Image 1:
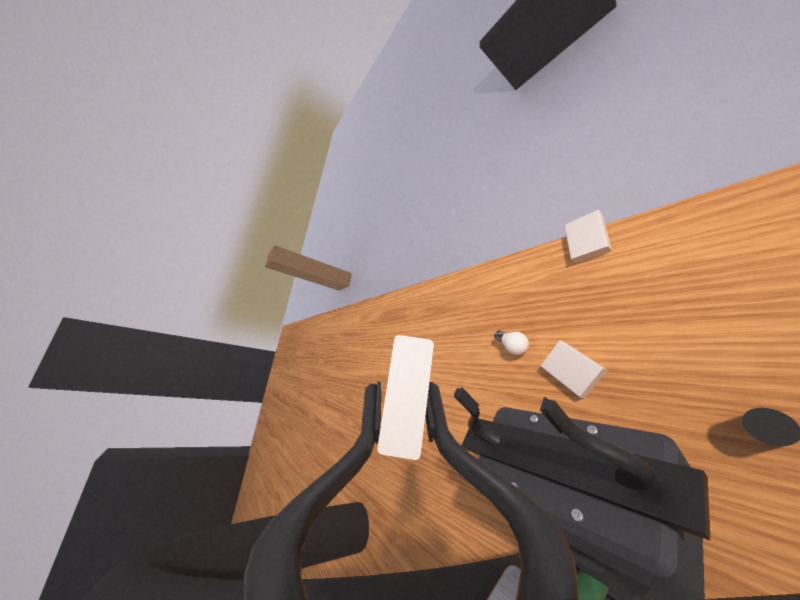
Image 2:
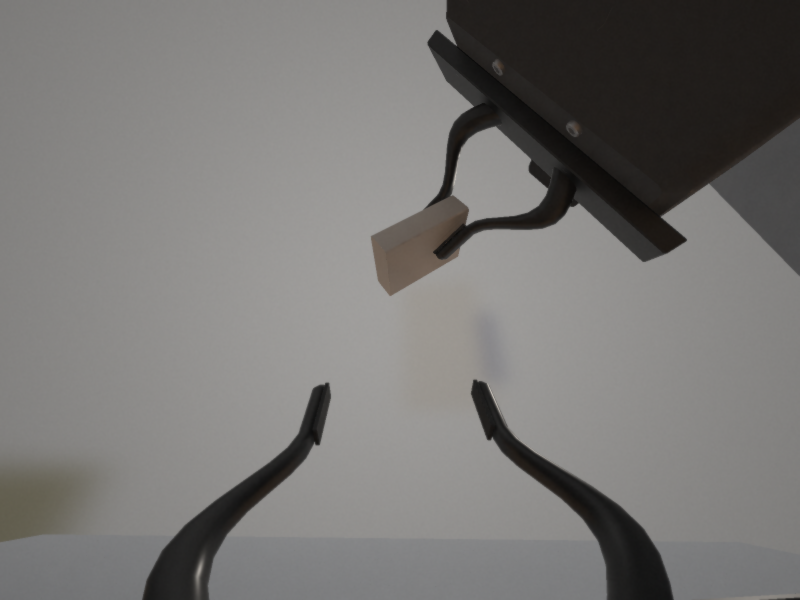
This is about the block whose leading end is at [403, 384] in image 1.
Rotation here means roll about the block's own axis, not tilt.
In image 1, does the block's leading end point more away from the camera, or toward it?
away

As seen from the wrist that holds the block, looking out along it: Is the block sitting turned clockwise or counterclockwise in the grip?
clockwise
